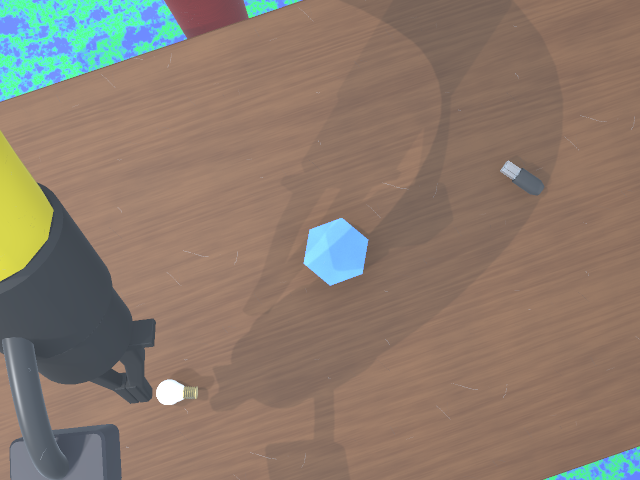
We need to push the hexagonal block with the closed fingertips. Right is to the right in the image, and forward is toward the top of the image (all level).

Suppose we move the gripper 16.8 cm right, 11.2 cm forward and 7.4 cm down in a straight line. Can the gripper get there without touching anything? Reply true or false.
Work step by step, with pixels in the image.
Path of the gripper's tip: [140, 394] to [344, 255]
Height above the table: 9.5 cm to 2.1 cm
After 18.4 cm, a finger hits the hexagonal block at [319, 268].
Answer: false
